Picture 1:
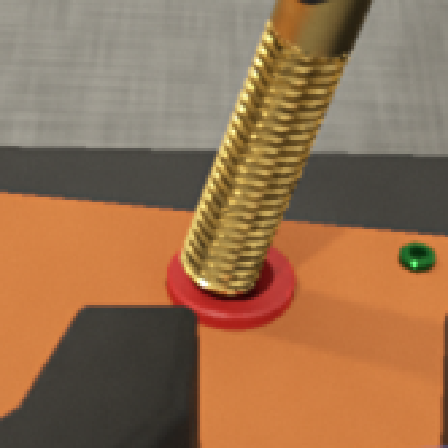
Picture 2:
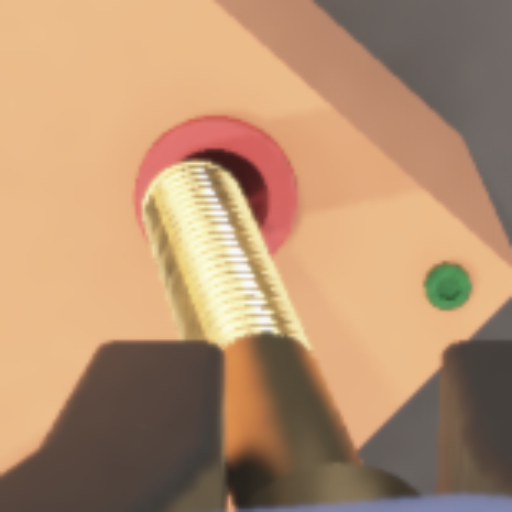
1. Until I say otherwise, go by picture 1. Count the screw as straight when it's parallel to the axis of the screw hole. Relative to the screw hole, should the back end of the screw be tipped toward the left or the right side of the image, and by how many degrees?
Toward the left side, 14 degrees
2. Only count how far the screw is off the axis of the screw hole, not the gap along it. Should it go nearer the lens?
No
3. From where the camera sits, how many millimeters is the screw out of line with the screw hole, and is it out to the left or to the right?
1.7 mm, to the left
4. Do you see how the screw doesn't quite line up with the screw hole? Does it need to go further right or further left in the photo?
It needs to go further right.
